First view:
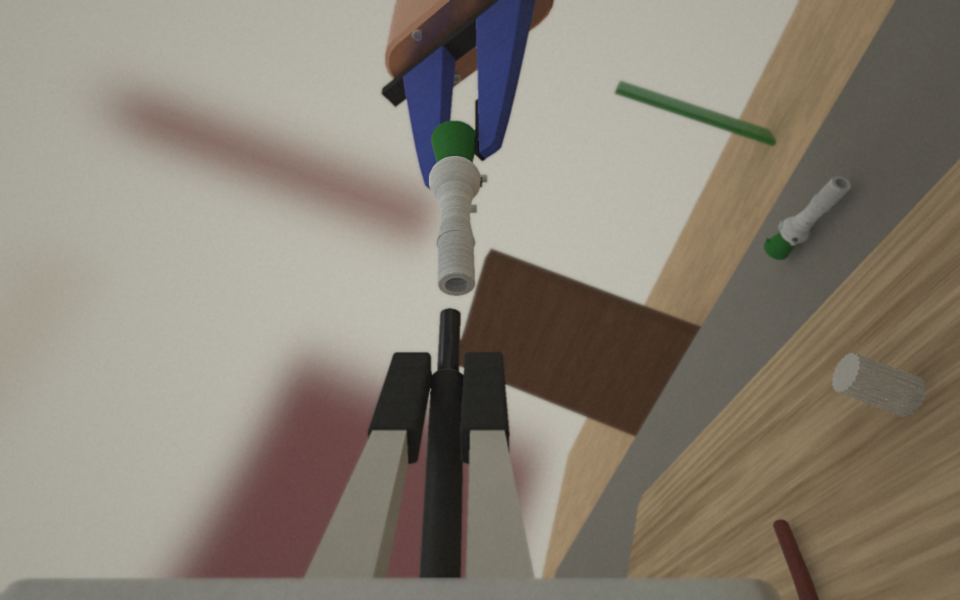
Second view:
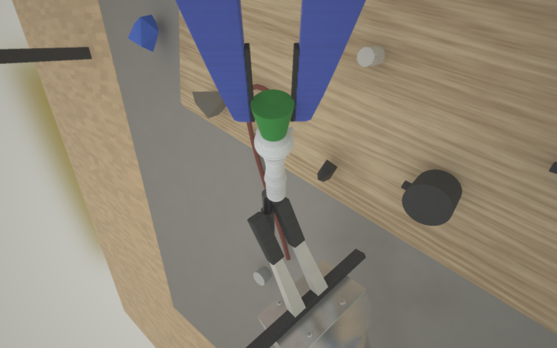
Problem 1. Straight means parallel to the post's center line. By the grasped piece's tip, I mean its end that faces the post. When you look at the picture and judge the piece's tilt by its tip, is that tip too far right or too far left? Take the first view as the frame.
The tip is too far right.
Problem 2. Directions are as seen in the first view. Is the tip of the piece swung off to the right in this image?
Yes.
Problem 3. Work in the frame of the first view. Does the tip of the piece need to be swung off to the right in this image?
No.
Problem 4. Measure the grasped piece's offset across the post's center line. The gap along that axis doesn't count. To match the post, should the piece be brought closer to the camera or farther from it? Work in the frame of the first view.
Farther
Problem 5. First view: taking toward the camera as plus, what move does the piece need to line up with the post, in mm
-6.7 mm
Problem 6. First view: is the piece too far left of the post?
no
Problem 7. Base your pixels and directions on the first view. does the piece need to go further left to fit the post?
yes
